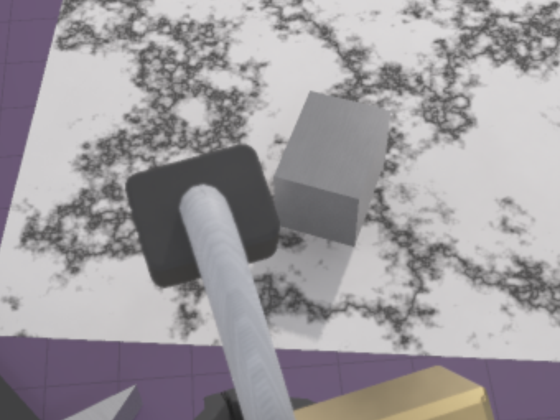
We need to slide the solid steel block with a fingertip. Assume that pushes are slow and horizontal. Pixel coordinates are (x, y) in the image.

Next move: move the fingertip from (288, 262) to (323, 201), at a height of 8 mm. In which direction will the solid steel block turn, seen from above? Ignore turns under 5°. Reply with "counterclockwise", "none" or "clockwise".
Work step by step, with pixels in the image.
In the image, it goes mostly up.
The center of mass is at (332, 168). Projected to the push's height, it's at (331, 186).
The push's line passes through the center of mass.
Pushing up, through the center of mass, slides it with almost no turn.
Answer: none
